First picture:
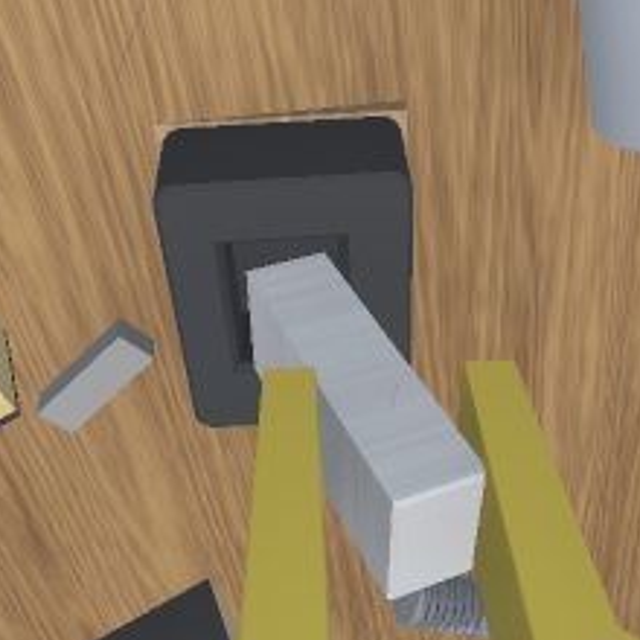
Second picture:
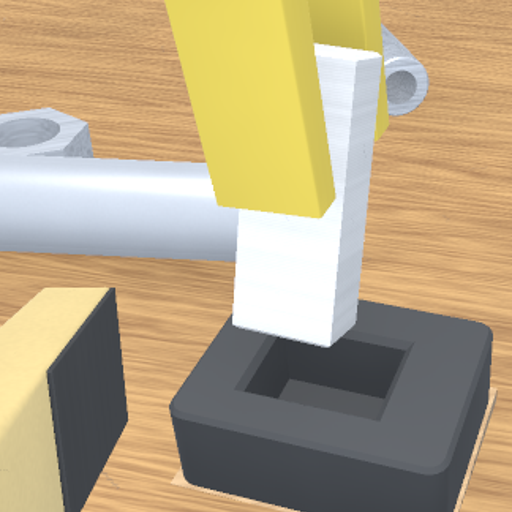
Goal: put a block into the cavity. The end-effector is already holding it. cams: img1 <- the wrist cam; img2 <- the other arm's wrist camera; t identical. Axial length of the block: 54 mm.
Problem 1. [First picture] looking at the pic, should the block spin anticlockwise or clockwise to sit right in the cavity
anticlockwise
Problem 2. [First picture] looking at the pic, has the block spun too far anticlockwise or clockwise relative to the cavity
clockwise
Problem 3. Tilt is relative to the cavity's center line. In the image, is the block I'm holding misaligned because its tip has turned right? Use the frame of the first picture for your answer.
No
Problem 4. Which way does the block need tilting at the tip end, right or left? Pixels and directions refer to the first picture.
Right
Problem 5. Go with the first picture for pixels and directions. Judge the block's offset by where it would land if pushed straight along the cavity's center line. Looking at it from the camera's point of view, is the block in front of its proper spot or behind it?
front
